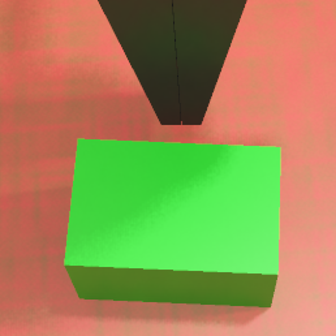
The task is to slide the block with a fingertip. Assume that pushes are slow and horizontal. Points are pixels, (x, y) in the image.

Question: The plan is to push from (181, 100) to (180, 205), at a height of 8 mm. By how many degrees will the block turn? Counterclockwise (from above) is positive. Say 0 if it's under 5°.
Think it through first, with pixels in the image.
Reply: In the image, it goes mostly down.
The center of mass is at (177, 225). Projected to the push's height, it's at (177, 234).
The push's line passes through the center of mass.
Pushing down, through the center of mass, slides it with almost no turn.
Answer: 0
